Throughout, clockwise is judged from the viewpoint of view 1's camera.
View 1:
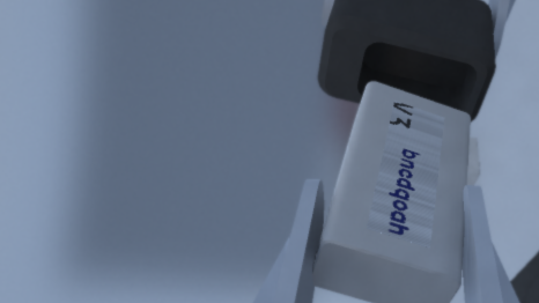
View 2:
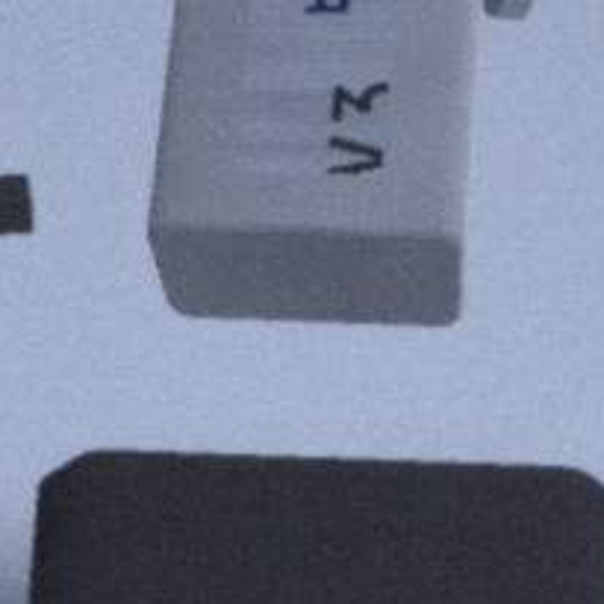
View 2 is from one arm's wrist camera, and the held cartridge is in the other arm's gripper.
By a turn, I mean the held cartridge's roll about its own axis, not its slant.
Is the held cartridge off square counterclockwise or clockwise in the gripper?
clockwise
